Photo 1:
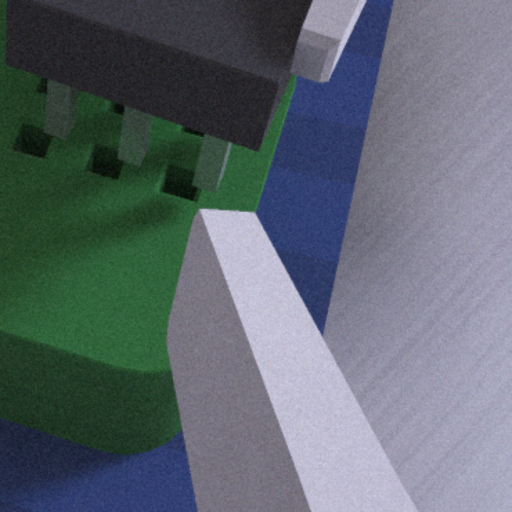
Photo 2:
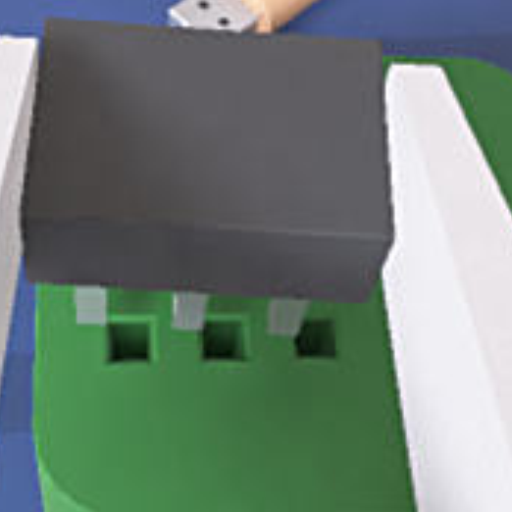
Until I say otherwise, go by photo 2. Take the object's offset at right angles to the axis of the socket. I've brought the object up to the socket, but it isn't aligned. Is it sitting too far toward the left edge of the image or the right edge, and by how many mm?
The left edge, 4.6 mm
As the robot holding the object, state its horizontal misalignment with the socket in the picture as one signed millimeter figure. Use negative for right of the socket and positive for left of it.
+4.6 mm
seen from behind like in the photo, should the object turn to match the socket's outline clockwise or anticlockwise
anticlockwise
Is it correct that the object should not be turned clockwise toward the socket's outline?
Yes
